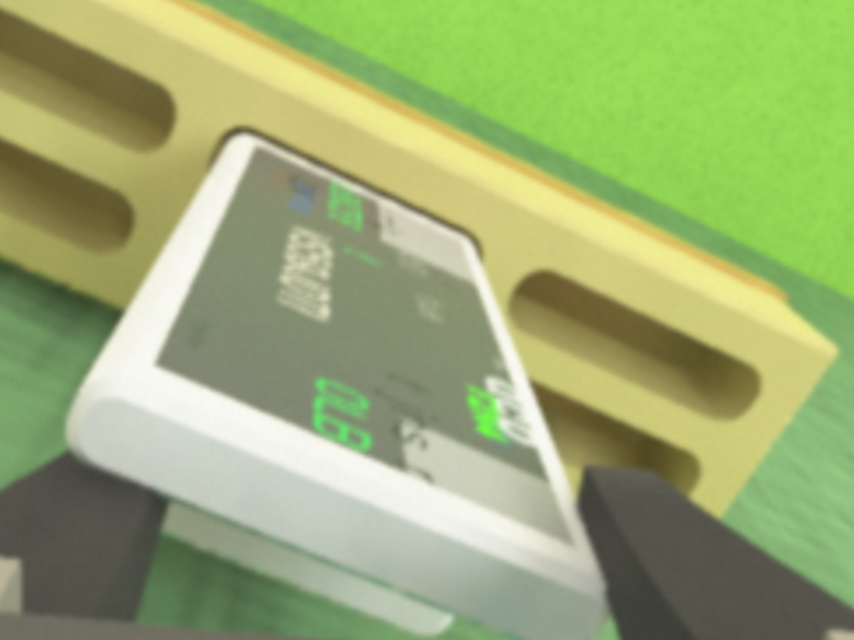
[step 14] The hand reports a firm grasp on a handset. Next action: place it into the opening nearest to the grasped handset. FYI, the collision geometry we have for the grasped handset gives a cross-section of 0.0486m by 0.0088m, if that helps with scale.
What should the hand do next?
It's lined up and straight, so push it straight in.

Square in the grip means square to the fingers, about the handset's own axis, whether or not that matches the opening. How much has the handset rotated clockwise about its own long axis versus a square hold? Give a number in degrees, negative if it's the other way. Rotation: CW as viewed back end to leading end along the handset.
+20
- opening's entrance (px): (347, 212)
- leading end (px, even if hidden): (349, 208)
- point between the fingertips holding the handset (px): (380, 468)
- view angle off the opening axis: 13 degrees
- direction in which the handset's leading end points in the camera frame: [0.02, -0.40, 0.92]

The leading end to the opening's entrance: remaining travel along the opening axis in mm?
Unclear from nearly end-on: probably 0 to 8 mm. A look from the side would settle it.
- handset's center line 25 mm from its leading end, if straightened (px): (348, 245)
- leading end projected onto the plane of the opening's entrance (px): (349, 208)
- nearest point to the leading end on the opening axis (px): (347, 212)
